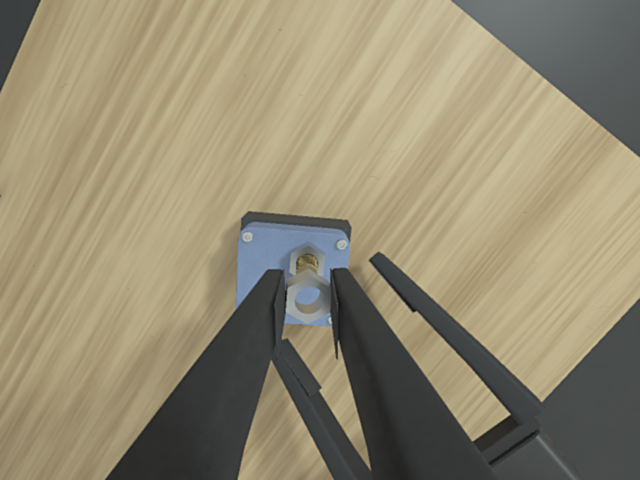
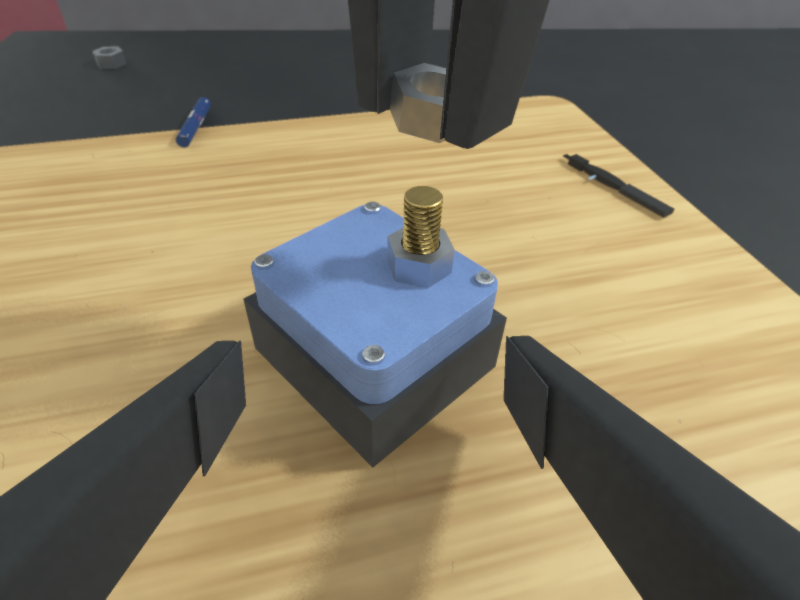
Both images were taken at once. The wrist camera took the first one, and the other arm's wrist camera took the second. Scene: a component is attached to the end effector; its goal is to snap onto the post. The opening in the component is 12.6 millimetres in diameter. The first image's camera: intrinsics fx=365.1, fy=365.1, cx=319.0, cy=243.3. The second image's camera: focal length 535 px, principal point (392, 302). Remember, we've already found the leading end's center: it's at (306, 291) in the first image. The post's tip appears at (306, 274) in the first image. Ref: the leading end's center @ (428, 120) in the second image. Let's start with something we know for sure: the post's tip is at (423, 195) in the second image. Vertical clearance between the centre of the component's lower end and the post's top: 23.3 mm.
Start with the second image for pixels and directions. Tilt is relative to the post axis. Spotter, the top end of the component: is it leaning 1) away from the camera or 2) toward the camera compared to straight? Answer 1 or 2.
2
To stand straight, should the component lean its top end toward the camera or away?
away
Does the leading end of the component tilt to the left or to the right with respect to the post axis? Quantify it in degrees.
left, 6 degrees
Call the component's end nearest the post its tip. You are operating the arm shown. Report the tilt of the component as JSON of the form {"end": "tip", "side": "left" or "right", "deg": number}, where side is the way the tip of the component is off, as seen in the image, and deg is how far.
{"end": "tip", "side": "left", "deg": 6}
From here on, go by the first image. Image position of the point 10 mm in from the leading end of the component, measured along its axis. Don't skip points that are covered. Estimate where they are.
(309, 300)
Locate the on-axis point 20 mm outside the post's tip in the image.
(306, 288)
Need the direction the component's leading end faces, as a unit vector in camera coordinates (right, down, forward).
[-0.16, -0.25, 0.95]
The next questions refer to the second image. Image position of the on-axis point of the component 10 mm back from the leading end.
(435, 84)
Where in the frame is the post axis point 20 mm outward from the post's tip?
(427, 132)
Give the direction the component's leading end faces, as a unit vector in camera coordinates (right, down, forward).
[-0.12, 0.65, 0.75]
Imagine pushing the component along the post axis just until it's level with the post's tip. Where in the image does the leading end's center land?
(423, 195)
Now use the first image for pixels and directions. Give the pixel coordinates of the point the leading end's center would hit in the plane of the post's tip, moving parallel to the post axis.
(306, 274)
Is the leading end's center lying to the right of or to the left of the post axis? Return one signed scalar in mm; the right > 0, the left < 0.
-0.1
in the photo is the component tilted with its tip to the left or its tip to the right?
left
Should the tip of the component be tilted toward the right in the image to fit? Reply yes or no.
yes
